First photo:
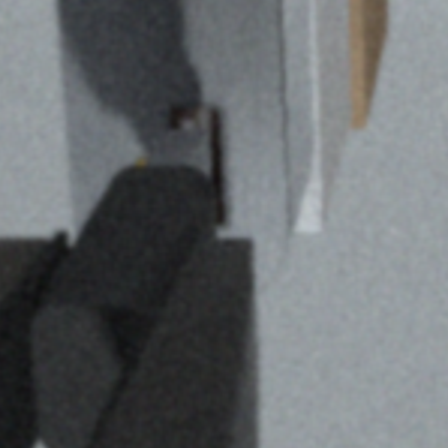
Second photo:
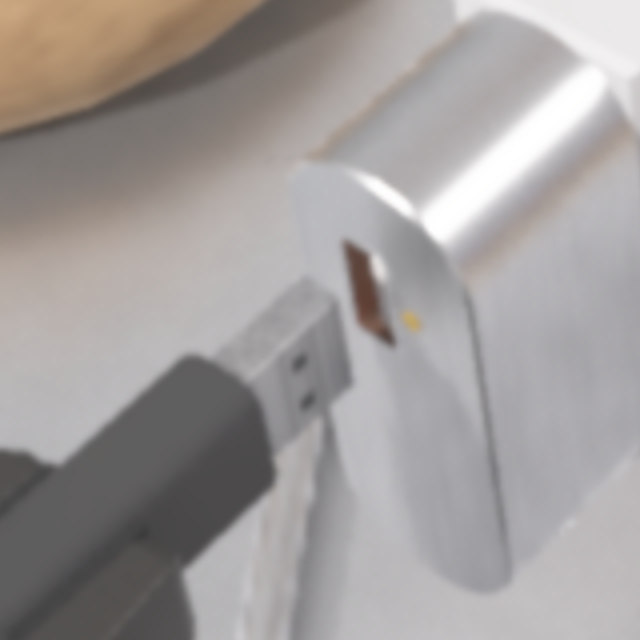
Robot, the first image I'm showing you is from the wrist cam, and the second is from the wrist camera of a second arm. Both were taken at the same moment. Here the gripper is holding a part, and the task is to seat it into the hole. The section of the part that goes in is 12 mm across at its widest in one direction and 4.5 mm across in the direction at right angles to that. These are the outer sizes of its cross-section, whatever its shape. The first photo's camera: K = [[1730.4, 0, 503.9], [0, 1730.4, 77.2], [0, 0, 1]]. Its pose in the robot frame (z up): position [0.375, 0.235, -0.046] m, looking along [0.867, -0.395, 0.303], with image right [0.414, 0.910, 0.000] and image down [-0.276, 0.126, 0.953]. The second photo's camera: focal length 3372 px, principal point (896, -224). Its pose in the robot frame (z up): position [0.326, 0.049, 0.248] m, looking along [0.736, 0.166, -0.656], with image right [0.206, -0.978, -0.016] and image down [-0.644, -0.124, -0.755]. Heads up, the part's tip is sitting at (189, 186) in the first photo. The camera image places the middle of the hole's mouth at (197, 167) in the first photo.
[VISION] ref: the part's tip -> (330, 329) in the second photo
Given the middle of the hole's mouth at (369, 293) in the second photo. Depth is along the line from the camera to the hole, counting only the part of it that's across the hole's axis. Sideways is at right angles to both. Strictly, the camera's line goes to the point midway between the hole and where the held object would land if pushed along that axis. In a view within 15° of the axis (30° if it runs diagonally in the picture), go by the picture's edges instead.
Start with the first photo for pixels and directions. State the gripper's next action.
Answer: It's lined up and straight, so guide it straight in.
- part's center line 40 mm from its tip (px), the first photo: (96, 380)
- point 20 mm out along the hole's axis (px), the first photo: (160, 247)
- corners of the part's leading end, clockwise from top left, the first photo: (162, 128), (209, 128), (215, 243), (169, 243)
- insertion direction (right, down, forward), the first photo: [0.00, -0.30, 0.95]
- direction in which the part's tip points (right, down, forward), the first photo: [0.00, -0.30, 0.95]
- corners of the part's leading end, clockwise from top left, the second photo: (302, 273), (340, 296), (356, 383), (320, 360)
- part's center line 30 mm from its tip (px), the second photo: (80, 556)
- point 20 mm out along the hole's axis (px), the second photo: (210, 439)
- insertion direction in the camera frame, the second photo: [0.59, -0.54, 0.60]
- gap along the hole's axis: 5 mm
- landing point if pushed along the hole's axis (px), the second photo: (369, 293)
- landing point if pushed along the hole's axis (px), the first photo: (197, 168)
